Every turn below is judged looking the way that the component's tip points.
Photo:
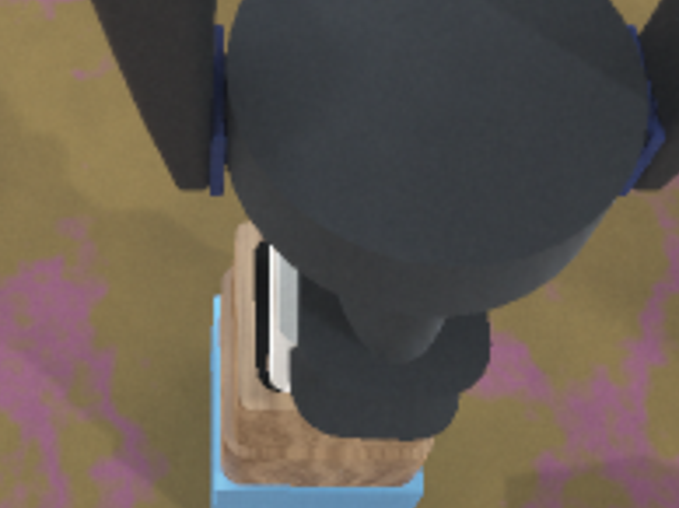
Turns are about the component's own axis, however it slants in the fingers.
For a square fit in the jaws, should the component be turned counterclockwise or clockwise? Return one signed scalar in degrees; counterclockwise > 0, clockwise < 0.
+2.7
